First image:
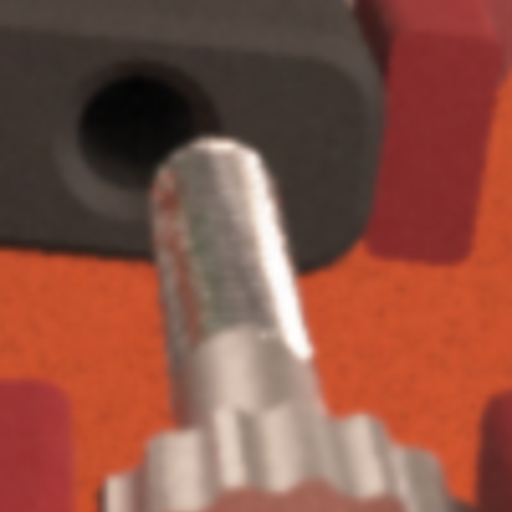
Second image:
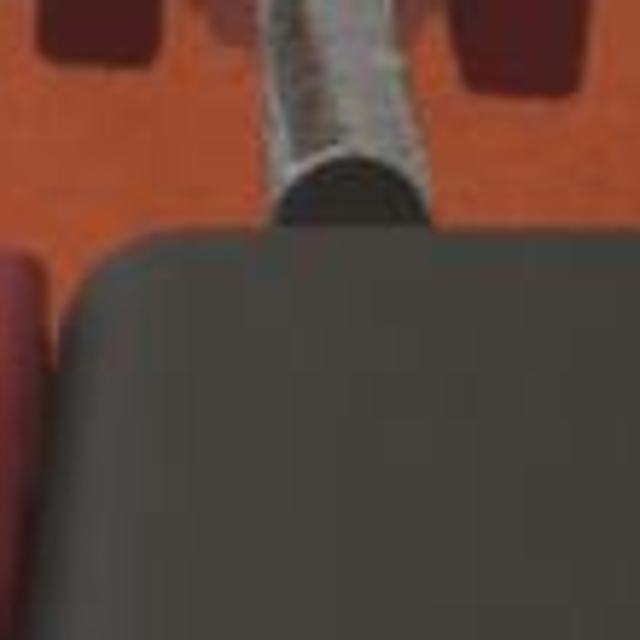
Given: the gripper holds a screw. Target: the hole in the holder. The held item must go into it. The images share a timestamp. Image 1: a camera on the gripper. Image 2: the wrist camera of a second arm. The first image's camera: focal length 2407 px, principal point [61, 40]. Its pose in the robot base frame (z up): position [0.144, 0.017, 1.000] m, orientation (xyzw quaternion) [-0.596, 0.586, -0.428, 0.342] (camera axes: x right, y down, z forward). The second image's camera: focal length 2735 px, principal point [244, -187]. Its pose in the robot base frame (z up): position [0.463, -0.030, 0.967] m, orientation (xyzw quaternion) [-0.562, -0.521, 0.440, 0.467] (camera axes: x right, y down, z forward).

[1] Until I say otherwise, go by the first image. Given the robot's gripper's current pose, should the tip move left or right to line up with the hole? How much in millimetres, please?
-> left, 5.4 mm
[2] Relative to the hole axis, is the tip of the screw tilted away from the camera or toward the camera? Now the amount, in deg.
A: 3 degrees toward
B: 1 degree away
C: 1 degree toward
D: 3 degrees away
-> A
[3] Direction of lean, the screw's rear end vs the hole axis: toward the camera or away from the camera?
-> away
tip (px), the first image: [212, 196]
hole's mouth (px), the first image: [137, 141]
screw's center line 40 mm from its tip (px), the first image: [252, 441]
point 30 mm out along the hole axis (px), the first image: [150, 268]
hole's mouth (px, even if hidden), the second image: [463, 397]
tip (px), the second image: [352, 227]
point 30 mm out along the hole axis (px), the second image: [427, 153]
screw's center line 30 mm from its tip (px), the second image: [331, 52]
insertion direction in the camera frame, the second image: [0.00, 0.31, -0.95]
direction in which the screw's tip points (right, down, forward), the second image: [0.01, 0.26, -0.97]
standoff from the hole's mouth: 16.7 mm
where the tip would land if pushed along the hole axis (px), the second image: [364, 372]
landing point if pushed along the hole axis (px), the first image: [200, 130]
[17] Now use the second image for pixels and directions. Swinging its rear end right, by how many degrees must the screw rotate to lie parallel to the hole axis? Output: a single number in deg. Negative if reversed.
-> 1
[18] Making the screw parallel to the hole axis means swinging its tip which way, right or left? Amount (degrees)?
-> left, 1 degree
